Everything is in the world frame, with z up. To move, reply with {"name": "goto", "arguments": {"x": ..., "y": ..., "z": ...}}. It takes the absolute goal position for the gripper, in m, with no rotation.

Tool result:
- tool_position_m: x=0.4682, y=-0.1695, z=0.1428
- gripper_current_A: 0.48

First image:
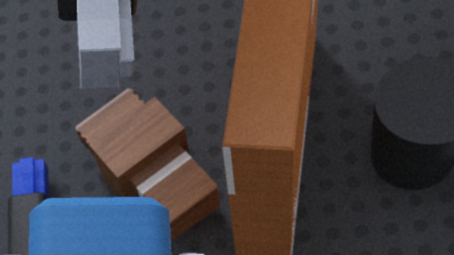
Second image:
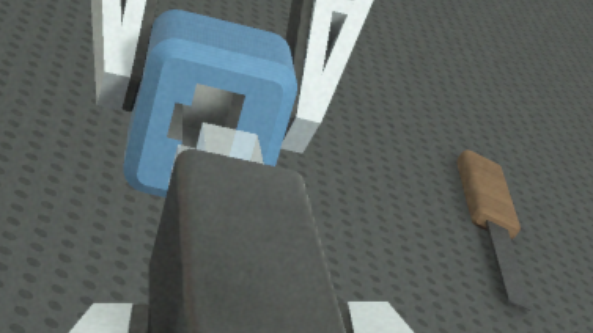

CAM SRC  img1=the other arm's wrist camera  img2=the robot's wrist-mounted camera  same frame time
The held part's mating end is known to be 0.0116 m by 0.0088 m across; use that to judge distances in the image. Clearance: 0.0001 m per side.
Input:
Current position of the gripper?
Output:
x=0.4682, y=-0.1695, z=0.1428

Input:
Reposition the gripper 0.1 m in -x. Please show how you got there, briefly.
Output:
Now at x=0.4682, y=-0.1695, z=0.1428
Move by x=-0.1000, y=0.0000, z=0.0000
x: 0.4682 - 0.1000 = 0.3682
y: -0.1695 + 0.0000 = -0.1695
z: 0.1428 + 0.0000 = 0.1428
Final answer: {"name": "goto", "arguments": {"x": 0.3682, "y": -0.1695, "z": 0.1428}}
